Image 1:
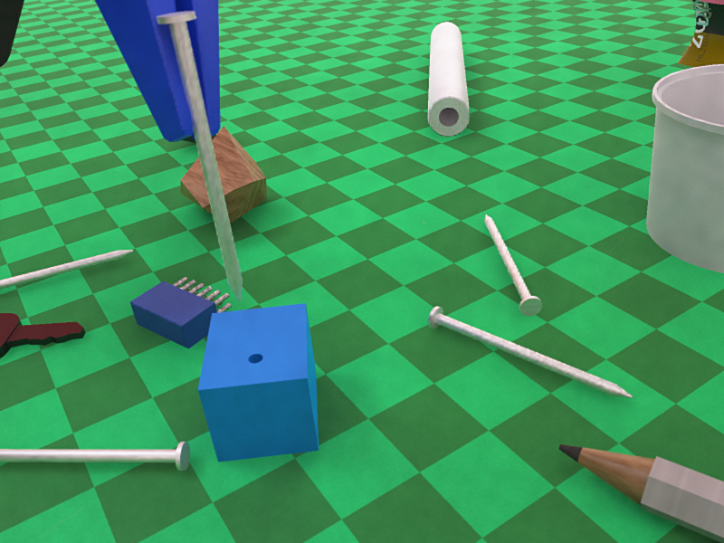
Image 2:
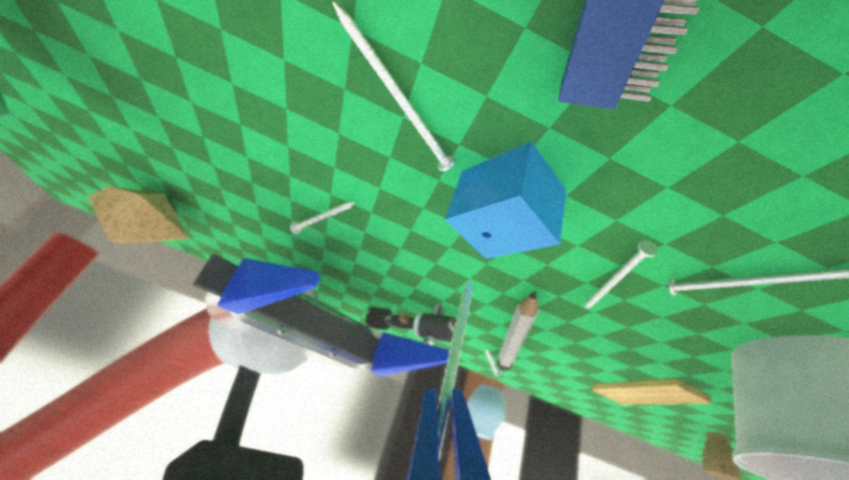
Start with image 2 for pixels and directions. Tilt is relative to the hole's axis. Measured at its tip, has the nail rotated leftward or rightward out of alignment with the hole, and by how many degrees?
Leftward, 3°

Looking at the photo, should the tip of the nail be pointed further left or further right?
It should be pointed further right.

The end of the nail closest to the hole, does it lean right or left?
It leans left.

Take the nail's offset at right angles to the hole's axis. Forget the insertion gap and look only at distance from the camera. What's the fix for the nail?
Move it toward the camera.

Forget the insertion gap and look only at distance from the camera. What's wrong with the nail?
Too far from the camera.

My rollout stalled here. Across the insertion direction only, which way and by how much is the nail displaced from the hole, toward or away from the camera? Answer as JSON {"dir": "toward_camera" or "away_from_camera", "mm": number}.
{"dir": "away_from_camera", "mm": 0.6}

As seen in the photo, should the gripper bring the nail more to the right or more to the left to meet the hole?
It should bring it more to the right.

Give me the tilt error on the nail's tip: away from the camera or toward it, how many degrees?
Away from the camera, 5°
